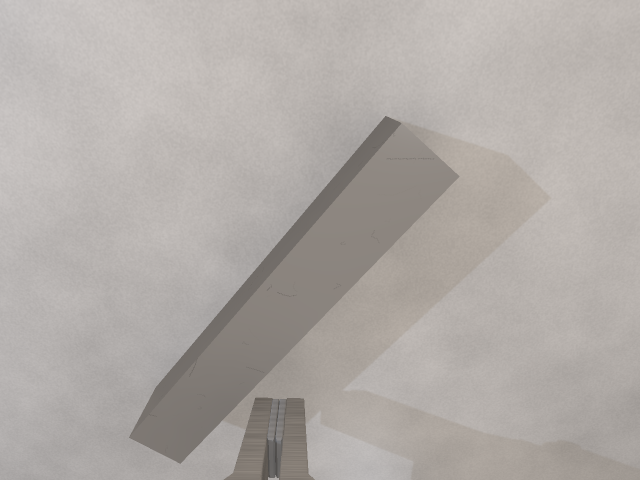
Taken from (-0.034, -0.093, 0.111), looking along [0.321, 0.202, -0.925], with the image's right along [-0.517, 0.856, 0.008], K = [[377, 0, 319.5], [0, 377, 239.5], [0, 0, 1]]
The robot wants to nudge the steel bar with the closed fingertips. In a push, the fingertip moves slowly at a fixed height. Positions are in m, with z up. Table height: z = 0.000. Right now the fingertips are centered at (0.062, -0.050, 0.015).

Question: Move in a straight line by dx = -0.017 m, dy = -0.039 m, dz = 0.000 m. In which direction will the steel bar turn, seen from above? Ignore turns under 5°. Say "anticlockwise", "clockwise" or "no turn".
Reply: clockwise
